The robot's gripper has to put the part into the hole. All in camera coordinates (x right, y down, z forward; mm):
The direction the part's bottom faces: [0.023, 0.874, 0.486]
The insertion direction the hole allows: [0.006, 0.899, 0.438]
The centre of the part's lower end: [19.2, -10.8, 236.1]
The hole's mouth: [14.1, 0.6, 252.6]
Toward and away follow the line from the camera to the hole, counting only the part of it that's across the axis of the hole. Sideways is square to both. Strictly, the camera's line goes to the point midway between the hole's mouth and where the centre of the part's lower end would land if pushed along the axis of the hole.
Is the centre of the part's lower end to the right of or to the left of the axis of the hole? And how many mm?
right, 5.8 mm
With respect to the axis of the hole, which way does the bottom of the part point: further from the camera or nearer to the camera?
further
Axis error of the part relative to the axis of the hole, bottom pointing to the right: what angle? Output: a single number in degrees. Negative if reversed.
+1
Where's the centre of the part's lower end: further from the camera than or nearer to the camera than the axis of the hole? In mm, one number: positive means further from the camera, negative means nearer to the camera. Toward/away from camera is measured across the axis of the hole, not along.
-9.4
